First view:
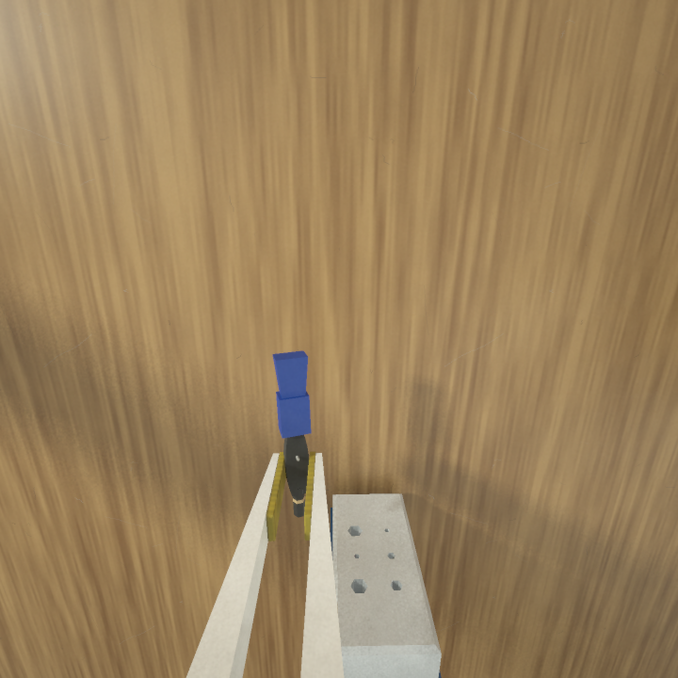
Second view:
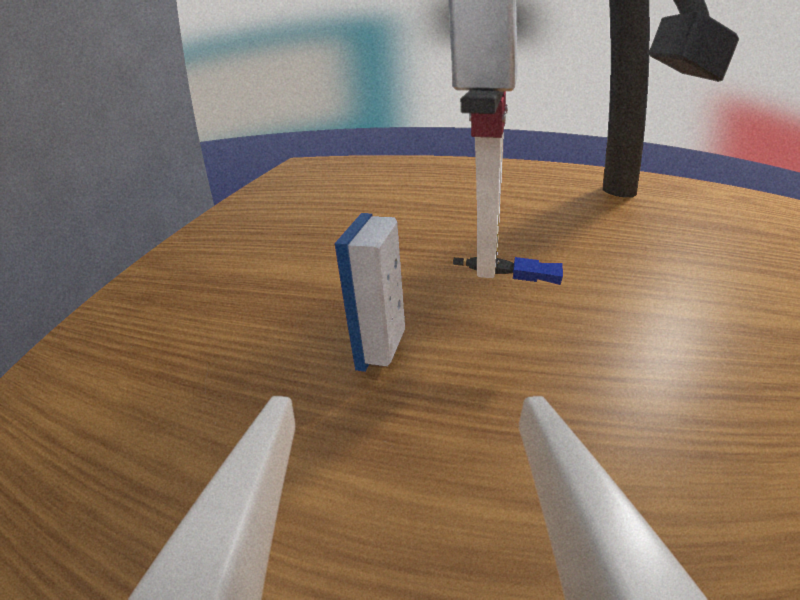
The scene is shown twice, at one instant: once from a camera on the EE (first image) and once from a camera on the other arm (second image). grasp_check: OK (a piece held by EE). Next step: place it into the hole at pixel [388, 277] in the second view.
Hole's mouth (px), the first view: (396, 585)
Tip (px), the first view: (299, 513)
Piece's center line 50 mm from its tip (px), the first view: (292, 389)
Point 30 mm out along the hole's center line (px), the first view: (400, 522)
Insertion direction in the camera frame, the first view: [0.00, 0.95, 0.32]
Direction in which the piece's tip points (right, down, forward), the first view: [0.02, 0.96, 0.27]
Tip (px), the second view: (453, 260)
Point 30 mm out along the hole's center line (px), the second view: (447, 282)
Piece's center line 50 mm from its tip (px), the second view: (540, 271)
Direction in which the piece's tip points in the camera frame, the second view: [-0.97, -0.12, 0.20]
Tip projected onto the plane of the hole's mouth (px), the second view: (407, 257)
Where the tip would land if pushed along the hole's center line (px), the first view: (302, 568)
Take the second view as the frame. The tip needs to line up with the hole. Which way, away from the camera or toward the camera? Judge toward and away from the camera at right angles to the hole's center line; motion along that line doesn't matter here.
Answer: Toward
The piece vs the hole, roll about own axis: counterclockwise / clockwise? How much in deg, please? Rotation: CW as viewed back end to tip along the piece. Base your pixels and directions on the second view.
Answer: Counterclockwise, 17°
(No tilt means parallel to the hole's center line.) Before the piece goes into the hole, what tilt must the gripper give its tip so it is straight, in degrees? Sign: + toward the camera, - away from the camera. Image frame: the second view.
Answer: -3°
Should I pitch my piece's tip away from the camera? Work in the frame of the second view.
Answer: Yes.
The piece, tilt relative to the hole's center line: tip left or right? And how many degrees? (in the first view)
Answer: Right, 1°
